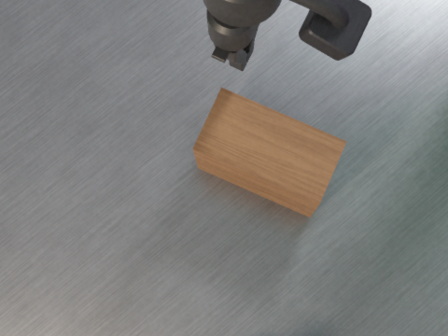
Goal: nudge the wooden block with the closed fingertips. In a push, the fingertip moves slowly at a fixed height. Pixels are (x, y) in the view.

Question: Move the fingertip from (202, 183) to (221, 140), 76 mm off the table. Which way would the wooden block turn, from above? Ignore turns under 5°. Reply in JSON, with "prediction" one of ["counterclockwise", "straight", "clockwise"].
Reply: {"prediction": "clockwise"}
